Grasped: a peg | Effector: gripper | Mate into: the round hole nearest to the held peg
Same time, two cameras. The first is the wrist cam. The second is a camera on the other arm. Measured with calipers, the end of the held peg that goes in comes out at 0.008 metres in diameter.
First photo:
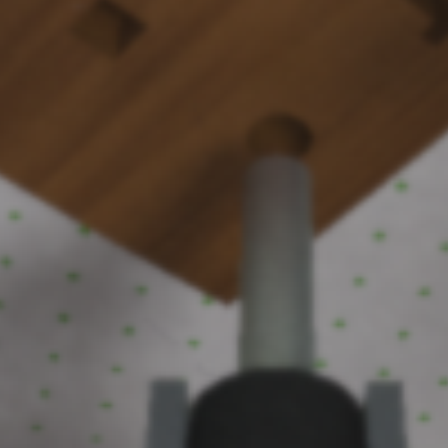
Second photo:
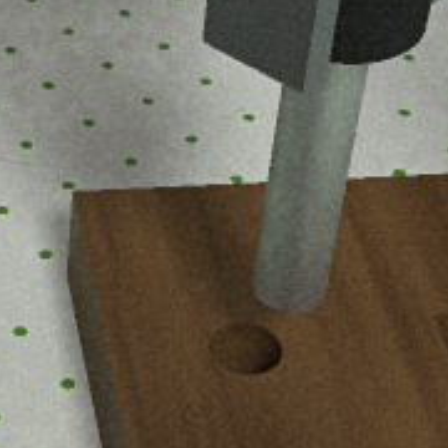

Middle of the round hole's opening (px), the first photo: (279, 138)
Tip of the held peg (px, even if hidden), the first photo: (277, 173)
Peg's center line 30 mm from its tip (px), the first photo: (276, 370)
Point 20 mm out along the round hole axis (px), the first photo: (278, 253)
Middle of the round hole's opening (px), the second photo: (245, 348)
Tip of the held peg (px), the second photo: (287, 295)
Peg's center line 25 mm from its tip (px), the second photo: (319, 108)
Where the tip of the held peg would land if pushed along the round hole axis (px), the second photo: (275, 364)
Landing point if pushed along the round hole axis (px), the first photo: (277, 115)
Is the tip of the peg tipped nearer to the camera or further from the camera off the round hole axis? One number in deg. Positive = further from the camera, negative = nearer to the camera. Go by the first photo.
0
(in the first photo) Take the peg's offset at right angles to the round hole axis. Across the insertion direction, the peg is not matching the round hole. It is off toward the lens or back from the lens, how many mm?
Toward the lens, 4.0 mm.
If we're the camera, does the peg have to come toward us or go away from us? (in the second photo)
away from us
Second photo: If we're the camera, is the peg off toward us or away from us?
toward us
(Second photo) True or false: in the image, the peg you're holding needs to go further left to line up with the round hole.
True
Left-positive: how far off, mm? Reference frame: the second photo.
-3.5 mm
